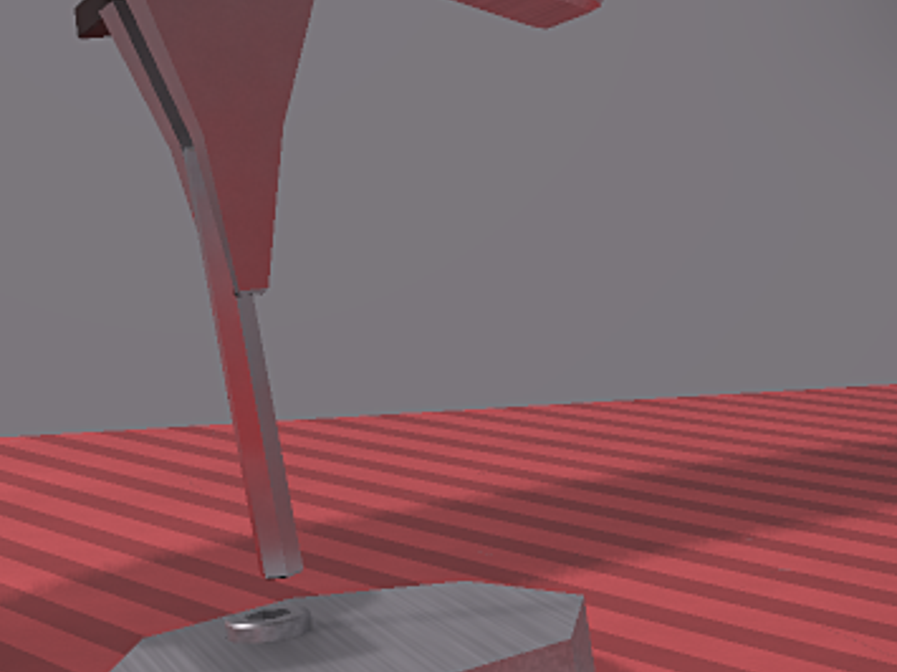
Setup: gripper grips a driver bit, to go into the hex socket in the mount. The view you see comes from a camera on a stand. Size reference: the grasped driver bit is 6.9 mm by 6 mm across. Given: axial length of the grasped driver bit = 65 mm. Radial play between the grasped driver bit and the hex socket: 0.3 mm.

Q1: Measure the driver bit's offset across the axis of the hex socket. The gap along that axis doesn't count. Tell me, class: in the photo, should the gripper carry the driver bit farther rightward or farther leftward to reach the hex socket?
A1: It should carry it farther leftward.

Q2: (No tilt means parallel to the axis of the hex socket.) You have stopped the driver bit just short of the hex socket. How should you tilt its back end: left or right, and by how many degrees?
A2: Right, 3°

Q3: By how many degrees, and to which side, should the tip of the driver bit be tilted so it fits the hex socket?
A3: 3° to the left

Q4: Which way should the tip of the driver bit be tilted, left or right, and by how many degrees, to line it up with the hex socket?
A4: Left, 3 degrees
